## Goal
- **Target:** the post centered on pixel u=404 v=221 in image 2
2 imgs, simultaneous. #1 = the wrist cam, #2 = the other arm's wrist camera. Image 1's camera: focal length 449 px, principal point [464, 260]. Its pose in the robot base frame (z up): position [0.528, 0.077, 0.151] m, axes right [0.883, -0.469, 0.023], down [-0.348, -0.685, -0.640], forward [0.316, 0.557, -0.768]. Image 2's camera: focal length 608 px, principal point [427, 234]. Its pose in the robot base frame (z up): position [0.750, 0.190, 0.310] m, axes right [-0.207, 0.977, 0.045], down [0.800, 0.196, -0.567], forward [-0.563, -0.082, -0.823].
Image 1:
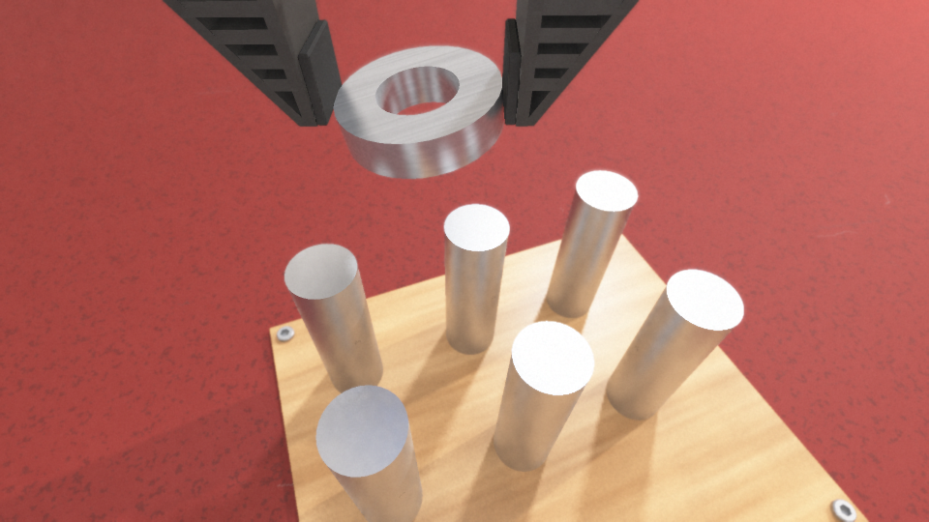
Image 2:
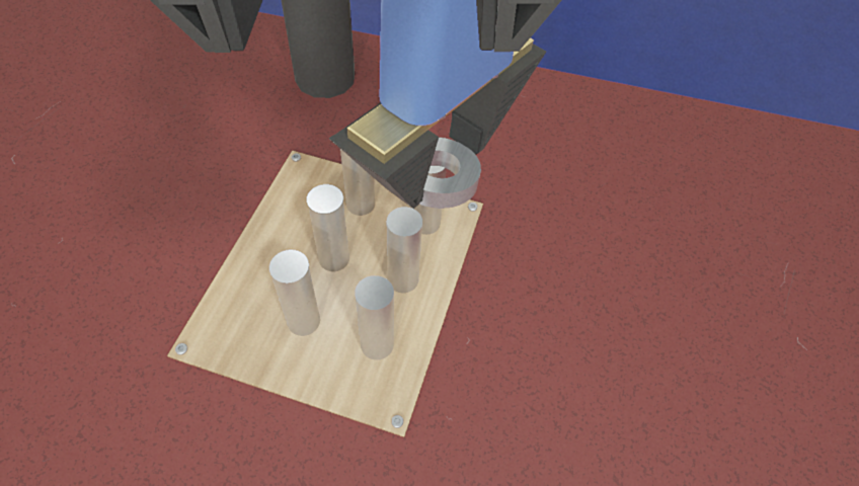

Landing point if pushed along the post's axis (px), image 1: [429, 206]
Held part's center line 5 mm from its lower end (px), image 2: [438, 171]
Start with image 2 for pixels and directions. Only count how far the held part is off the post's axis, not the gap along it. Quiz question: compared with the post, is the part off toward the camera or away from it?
Away from it
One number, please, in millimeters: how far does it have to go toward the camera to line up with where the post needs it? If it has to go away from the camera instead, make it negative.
+6.0 mm
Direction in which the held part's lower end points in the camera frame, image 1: [0.12, 0.61, 0.79]
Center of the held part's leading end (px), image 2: [436, 179]
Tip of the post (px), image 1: [476, 226]
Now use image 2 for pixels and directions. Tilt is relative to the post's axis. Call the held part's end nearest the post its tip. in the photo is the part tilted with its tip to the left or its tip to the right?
left
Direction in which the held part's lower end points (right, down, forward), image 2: [-0.11, 0.67, 0.74]
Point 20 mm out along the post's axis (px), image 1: [480, 170]
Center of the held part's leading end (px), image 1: [425, 125]
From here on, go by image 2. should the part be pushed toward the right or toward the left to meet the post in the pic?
toward the left
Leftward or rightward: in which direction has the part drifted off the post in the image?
Rightward
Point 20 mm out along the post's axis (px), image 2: [405, 197]
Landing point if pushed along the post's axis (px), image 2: [433, 213]
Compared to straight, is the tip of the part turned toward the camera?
Yes
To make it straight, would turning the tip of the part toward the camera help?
No
